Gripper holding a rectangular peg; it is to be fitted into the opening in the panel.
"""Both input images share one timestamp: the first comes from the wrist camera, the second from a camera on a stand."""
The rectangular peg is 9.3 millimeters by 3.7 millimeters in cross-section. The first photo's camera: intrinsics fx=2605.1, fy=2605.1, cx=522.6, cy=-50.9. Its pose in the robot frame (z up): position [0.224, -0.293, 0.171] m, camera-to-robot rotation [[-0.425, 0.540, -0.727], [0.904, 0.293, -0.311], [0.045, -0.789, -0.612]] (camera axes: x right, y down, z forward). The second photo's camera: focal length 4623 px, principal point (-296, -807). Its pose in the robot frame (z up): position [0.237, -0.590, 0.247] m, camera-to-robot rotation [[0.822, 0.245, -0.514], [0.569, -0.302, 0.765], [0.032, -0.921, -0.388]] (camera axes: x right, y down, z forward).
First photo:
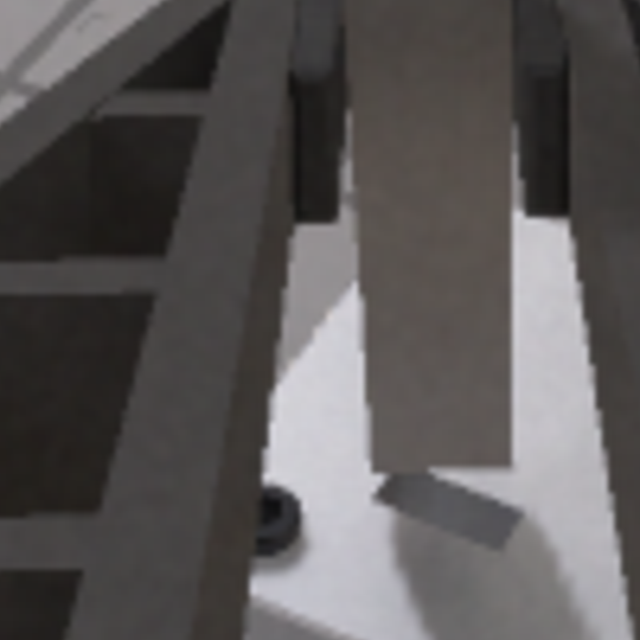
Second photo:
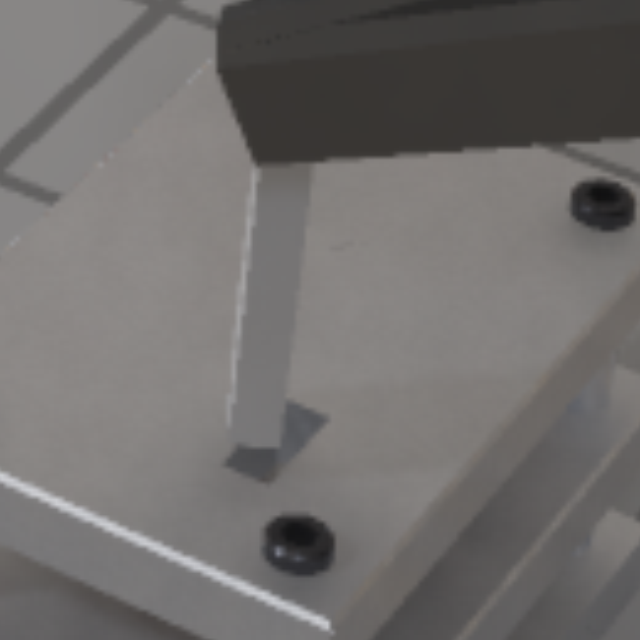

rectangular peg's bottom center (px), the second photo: (254, 409)
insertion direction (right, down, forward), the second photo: [-0.03, 0.92, 0.39]
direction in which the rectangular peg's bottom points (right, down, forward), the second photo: [-0.04, 0.90, 0.43]
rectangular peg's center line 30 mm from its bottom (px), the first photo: (430, 116)
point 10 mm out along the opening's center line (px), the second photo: (287, 325)
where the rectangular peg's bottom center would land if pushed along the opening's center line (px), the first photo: (440, 484)
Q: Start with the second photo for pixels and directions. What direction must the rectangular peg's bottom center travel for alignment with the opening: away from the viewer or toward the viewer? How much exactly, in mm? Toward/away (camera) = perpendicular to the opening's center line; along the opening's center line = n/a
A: away, 0.5 mm
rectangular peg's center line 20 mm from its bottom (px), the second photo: (280, 183)
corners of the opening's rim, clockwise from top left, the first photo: (397, 459), (525, 511), (500, 552), (370, 500)
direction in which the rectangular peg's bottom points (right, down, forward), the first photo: [0.00, 0.78, 0.62]
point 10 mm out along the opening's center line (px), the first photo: (452, 401)
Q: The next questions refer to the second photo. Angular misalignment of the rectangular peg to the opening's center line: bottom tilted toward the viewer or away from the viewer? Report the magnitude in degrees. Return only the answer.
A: away, 3°
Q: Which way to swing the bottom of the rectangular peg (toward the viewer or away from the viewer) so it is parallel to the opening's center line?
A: toward
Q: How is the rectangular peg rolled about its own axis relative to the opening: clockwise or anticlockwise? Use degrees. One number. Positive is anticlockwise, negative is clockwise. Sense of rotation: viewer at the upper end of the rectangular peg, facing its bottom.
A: 27
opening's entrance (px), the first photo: (447, 505)
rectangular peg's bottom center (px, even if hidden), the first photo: (441, 456)
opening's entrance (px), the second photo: (276, 440)
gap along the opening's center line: 2.8 mm
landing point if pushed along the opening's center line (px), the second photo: (251, 442)
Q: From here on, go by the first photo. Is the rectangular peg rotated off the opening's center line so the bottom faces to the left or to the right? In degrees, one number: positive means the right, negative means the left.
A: 3
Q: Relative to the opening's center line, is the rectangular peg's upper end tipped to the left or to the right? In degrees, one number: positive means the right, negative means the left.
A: -3
